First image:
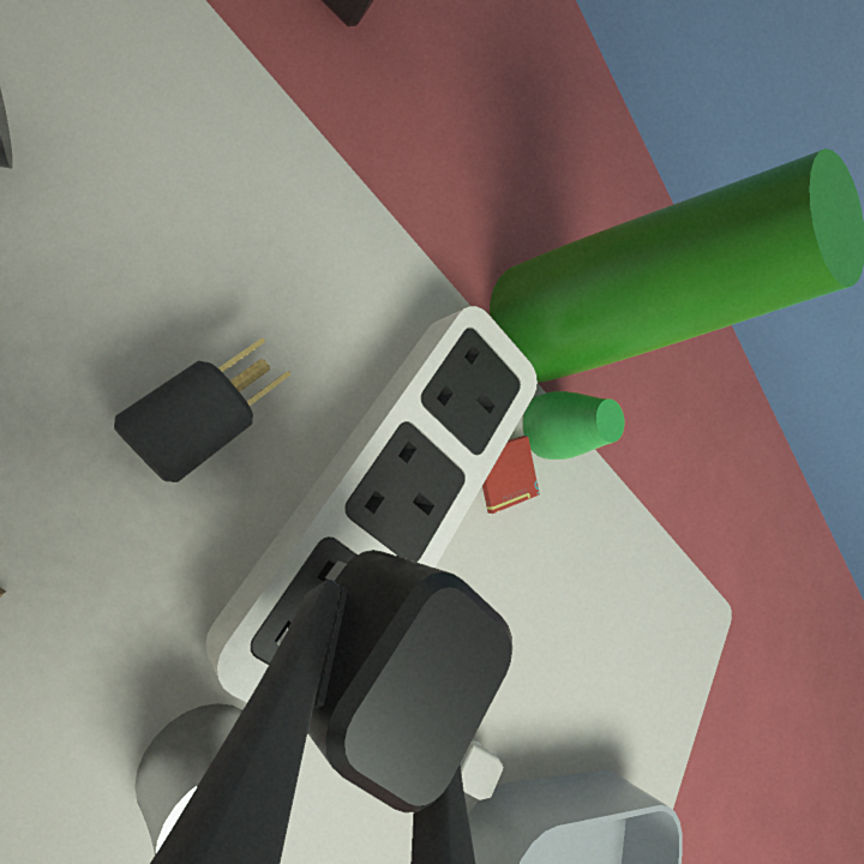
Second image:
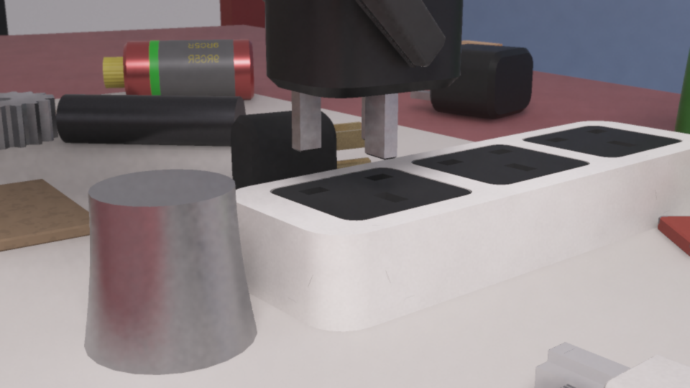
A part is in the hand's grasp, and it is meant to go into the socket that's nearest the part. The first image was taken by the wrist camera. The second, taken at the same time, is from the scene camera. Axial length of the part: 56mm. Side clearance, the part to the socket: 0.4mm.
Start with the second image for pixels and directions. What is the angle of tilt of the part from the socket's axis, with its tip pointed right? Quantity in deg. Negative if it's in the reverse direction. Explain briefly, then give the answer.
Tip at x=363, y=151
30 mm back along its center line: x=364, y=32
If it were straight, that would be at x=363, y=32
The difference has a component of 0.7 px right
At about 4.06 px/mm, that's 0.7 / 4.06 = 0.2 mm
Its back end leans asin(0.2 / 30) = 0° that way
So: 0

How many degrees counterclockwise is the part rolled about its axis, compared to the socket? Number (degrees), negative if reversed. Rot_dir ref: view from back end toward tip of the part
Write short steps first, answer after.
Across its tip, its midline runs from x=316, y=158 to x=406, y=144
Matched to the socket, that would run from x=318, y=158 to x=403, y=143
So it's rolled about 4° clockwise
So: -4

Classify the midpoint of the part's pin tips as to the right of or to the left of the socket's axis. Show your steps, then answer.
Tip at x=363, y=151, socket at x=370, y=191
Gap along the axis ≈ 10.0 mm
Pushed straight in, it lands at x=362, y=188
Its miss has a component of 7.9 px left
Scale that way ≈ 3.88 px/mm
Offset = 7.9 / 3.88 = 2.0 mm
So: left

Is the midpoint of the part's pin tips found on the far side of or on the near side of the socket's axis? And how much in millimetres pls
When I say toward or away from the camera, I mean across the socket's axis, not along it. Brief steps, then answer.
The second image: tip at x=363, y=151, socket at x=370, y=191
The first image: tip at x=335, y=620, socket at x=330, y=616
Let g be the gap along the axis, d the offset away from the second image's camera, and s the offset to the right in the second image
s ≈ -2.0 mm
In the second image it looks 10.2 mm out along the axis: 0.96 g + 0.26 d = 10.2
In the first image it looks 1.9 mm out along the axis: 0.45 g - 0.7 d + 0.55 s = 1.9
Solving: g = 10.0 mm, d = 2.2 mm
So: far side, 2.2 mm
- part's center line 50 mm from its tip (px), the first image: x=421, y=681
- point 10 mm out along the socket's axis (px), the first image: x=342, y=625
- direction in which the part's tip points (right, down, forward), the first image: [-0.53, 0.06, 0.85]
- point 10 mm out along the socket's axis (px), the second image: x=370, y=153
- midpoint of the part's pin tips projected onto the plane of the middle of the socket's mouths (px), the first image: x=323, y=612

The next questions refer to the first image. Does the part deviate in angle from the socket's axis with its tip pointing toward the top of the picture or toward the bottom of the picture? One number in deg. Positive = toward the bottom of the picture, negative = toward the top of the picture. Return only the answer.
0
